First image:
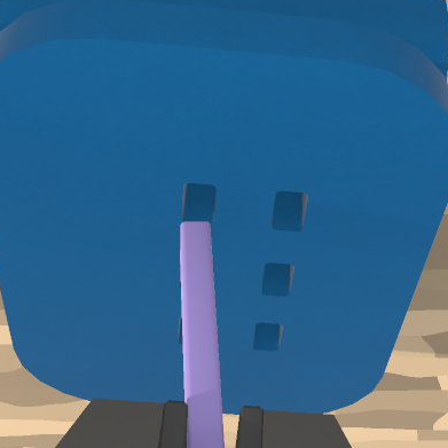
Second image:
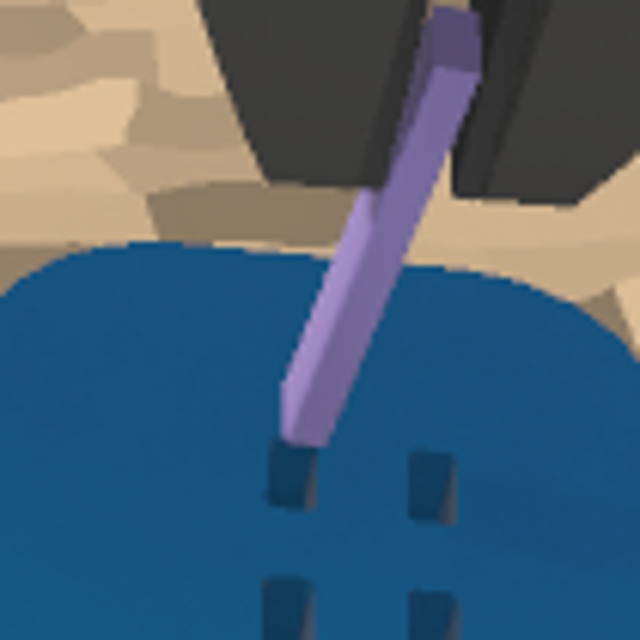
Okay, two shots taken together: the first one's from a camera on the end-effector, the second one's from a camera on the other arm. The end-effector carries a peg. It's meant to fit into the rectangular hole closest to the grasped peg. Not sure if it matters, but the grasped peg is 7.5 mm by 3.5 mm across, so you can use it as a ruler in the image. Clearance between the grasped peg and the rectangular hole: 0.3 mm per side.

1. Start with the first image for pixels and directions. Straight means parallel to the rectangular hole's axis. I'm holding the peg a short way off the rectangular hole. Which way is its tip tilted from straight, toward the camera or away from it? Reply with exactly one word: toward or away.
away
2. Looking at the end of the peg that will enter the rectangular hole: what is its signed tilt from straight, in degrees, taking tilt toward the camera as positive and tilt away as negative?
-4°
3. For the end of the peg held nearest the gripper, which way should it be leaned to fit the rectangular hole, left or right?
left
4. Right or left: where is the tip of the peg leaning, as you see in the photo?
left
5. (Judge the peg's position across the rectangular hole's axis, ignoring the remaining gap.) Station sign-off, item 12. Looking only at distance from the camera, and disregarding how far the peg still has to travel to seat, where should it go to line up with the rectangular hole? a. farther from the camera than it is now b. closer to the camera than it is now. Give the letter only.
a
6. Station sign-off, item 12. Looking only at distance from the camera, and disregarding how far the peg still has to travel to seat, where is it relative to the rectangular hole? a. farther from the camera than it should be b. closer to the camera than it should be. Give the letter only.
b
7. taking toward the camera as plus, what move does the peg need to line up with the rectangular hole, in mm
-0.8 mm
